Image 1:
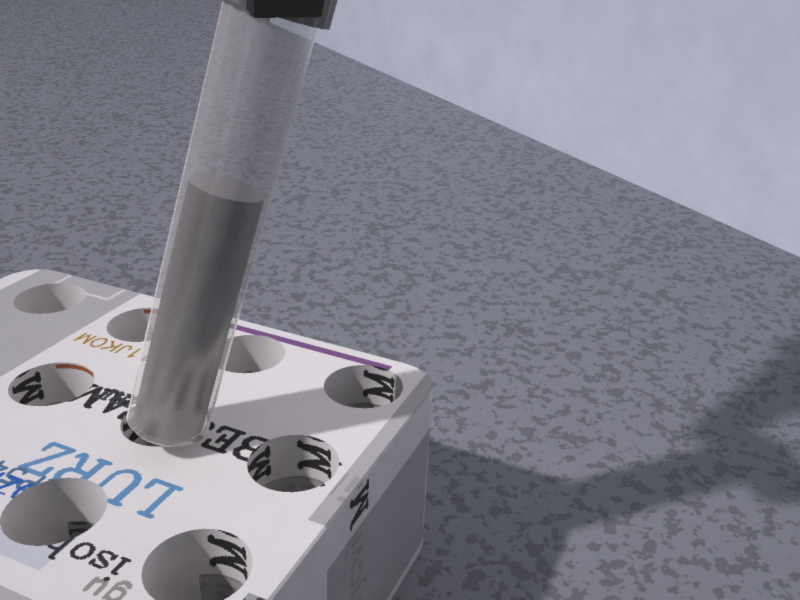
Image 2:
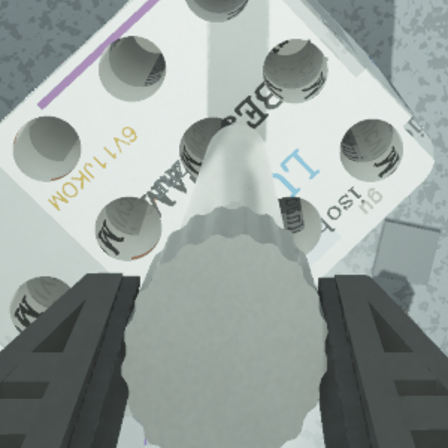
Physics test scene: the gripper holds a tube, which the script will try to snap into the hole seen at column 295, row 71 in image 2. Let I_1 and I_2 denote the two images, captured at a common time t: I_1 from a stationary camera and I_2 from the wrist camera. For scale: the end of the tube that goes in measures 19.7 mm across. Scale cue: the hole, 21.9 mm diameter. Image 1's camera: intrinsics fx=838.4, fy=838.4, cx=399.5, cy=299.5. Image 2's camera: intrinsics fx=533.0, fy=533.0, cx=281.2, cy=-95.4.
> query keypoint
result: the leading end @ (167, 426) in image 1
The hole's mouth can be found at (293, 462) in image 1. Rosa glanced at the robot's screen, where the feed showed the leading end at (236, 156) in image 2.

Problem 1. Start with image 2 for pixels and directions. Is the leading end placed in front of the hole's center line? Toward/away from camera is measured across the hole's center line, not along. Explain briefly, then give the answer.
Image 2: leading end at (236, 156), hole at (295, 71)
Image 1: leading end at (167, 426), hole at (293, 462)
Let g be the gap along the axis, d the offset away from image 2's camera, and s the offset to the right in image 2
s ≈ -21.2 mm
In image 2 it looks 20.9 mm out along the axis: 0.34 g + 0.93 d + 0.16 s = 20.9
In image 1 it looks 10.2 mm out along the axis: 0.79 g - 0.2 d - 0.58 s = 10.2
Solving: g = 3.6 mm, d = 24.8 mm
Answer: no
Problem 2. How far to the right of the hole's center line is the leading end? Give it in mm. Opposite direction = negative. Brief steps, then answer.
Leading end at (236, 156), hole at (295, 71)
Gap along the axis ≈ 3.8 mm
Pushed straight in, it lands at (237, 150)
Its miss has a component of 64.1 px to the left
Scale that way ≈ 3.03 px/mm
Offset = 64.1 / 3.03 = 21.2 mm
Answer: -21.2
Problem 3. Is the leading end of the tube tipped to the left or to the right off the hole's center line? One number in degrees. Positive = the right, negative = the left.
-2
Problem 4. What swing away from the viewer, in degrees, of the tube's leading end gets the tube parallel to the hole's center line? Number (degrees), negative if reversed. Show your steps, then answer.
If it were straight, the tube would be seen about 27° from end-on
It's seen about 11° from end-on
Its tail end leans 27 - 11 = 16° toward the viewer, so its leading end points away from the viewer
Answer: -16
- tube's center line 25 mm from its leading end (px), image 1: (189, 336)
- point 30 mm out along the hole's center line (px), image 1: (290, 354)
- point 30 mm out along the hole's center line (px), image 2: (304, 109)
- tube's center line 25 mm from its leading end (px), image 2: (235, 174)
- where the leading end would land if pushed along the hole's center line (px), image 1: (168, 438)
